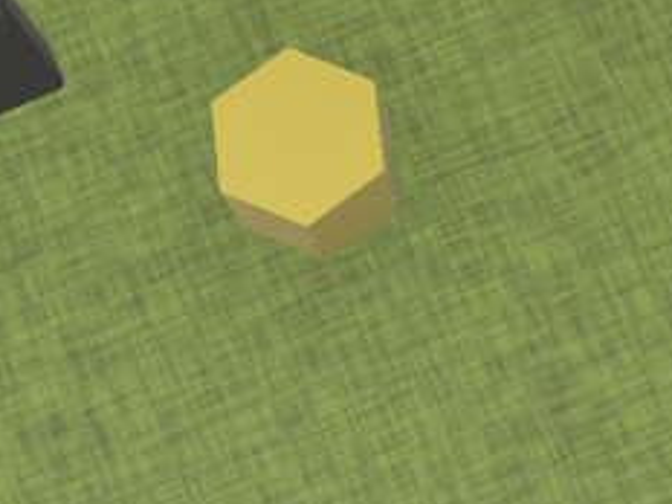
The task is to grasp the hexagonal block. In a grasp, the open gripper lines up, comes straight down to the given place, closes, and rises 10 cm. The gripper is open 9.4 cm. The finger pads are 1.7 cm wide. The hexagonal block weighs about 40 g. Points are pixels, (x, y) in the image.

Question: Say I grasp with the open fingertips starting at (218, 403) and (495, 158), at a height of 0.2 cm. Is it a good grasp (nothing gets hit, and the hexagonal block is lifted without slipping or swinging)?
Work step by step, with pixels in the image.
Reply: Way in: clear.
The fingers overlap it by 3.0 cm from their tips.
They only catch its edge, so the first finger pushes it aside.
Answer: No.
